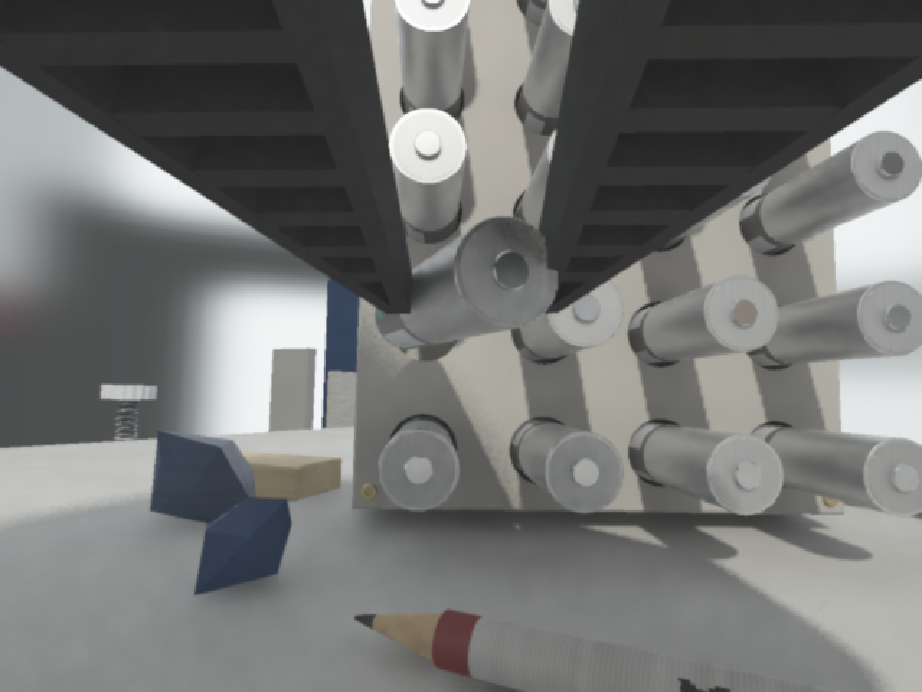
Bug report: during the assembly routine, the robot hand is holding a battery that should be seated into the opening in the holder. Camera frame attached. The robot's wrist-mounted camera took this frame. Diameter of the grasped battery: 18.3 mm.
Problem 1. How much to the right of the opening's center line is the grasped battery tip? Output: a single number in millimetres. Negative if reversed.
-5
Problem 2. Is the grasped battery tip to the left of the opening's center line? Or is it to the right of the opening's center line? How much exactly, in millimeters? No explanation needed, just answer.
Left, 5 mm
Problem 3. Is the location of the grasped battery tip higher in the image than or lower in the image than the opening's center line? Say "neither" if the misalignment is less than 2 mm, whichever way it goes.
neither
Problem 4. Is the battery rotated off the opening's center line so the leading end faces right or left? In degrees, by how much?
Left, 17 degrees
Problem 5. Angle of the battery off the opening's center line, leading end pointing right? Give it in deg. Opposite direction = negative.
-17
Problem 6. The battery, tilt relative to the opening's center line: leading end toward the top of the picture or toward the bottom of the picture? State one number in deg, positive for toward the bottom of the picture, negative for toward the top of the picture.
-1
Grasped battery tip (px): (408, 315)
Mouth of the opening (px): (426, 327)
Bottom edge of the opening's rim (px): (425, 361)
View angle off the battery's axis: 16 degrees
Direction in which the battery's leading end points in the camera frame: [-0.34, 0.06, 0.94]
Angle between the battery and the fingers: 27 degrees
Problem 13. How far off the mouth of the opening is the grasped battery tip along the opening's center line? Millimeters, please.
Hard to tell from nearly end-on: probably 13 to 31 mm. A look from the side would help.
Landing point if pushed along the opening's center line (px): (411, 326)
